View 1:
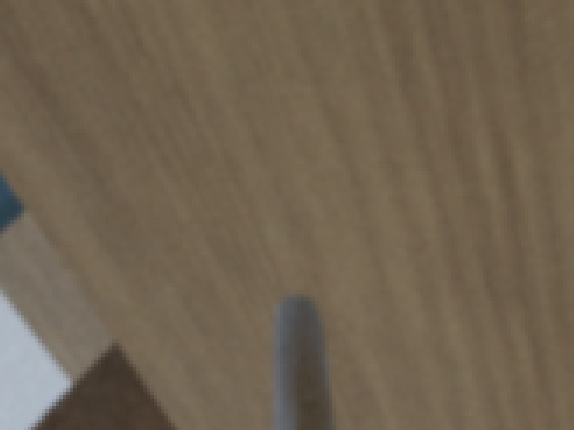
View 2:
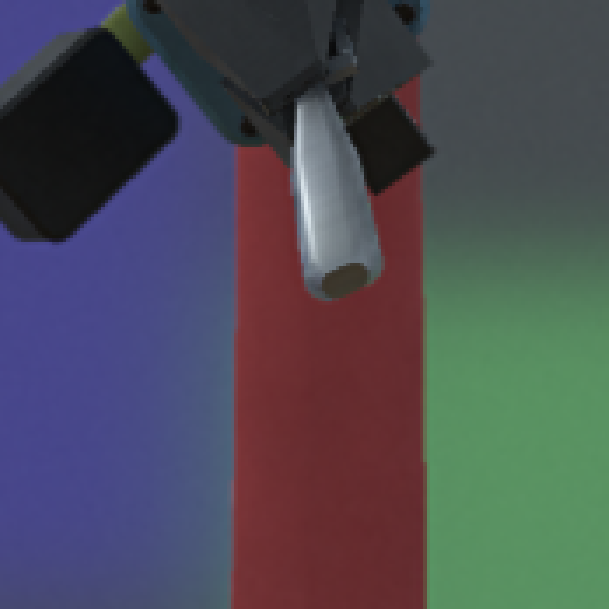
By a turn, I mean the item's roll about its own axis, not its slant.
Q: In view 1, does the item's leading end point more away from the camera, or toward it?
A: Away
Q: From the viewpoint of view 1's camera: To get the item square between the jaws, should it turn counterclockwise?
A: No
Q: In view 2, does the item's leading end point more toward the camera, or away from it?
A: Toward
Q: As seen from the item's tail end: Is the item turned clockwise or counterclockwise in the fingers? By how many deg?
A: Counterclockwise, 12°
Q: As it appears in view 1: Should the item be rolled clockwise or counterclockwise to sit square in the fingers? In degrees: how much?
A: Clockwise, 12°
